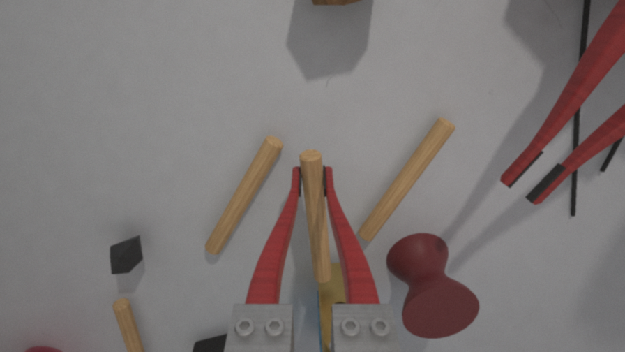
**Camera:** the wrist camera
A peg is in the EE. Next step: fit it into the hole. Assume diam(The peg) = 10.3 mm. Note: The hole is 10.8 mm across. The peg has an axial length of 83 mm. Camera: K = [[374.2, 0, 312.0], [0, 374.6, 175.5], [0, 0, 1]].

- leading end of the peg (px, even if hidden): [322, 276]
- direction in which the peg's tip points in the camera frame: [0.09, 0.83, 0.55]
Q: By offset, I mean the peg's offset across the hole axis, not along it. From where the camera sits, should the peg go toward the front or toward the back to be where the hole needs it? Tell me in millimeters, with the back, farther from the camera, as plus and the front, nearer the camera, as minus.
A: -16.5 mm
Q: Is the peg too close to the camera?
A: No.
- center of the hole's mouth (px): [340, 309]
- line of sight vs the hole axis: 40°
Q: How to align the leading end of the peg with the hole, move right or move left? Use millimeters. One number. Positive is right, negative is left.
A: +9.9
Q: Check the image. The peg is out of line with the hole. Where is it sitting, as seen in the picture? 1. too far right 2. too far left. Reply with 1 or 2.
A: 2
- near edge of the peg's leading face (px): [322, 282]
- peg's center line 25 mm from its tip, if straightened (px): [322, 243]
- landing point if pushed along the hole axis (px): [323, 286]
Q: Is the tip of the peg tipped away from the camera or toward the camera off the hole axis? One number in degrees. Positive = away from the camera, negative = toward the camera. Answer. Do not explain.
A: +4
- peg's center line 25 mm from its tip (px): [319, 245]
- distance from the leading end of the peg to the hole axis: 19.3 mm
